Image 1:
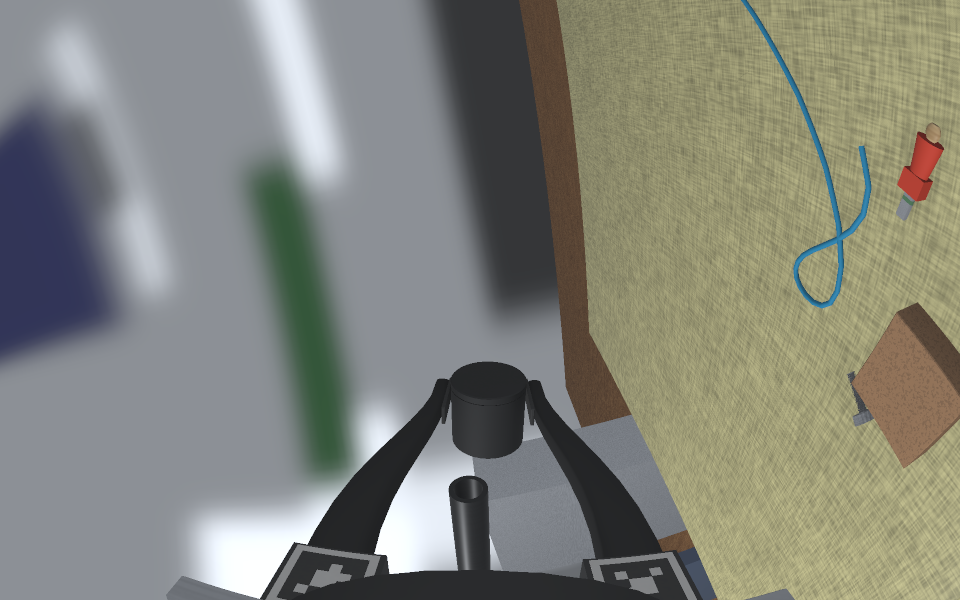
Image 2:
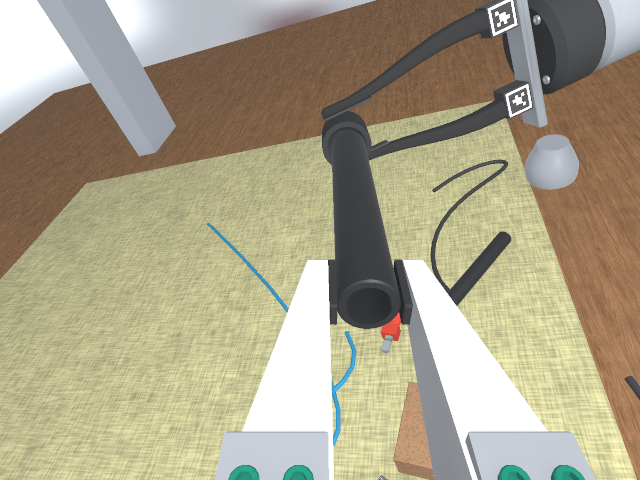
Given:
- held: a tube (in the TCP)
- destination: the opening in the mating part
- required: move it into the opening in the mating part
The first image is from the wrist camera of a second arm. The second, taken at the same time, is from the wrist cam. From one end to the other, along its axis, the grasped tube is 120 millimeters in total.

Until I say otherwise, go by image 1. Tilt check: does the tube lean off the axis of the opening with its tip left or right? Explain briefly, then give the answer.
Tip at (468, 488)
50 mm back along its center line: (473, 556)
If it were straight, that would be at (469, 558)
The difference has a component of 4.0 px right
At about 2.03 px/mm, that's 4.0 / 2.03 = 2.0 mm
Its rear end leans asin(2.0 / 50) = 2° that way, so its tip points left
Answer: left
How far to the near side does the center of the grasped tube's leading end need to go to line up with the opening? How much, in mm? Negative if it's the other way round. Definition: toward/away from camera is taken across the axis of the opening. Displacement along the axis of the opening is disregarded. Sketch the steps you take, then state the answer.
Image 1: tip at (468, 488), opening at (487, 436)
Image 2: tip at (348, 147), opening at (346, 146)
Let g be the gap along the axis, d the offset away from image 1's camera, and s the offset to the right in image 1
s ≈ -7.7 mm
In image 1 it looks 23.0 mm out along the axis: 0.8 g - 0.61 d - 0.02 s = 23.0
In image 2 it looks 0.6 mm across the axis (right is positive): -0.99 d + 0.17 s = 0.6
Solving: g = 27.1 mm, d = -1.9 mm
Answer: -1.9
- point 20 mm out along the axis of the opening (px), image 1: (486, 473)
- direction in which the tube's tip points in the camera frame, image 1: [-0.03, -0.93, -0.36]
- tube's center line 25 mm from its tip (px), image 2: (350, 166)
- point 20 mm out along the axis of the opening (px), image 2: (348, 157)
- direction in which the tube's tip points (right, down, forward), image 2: [0.01, -0.53, 0.85]
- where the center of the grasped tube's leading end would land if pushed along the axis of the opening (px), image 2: (345, 132)
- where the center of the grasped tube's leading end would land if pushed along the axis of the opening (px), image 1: (467, 439)
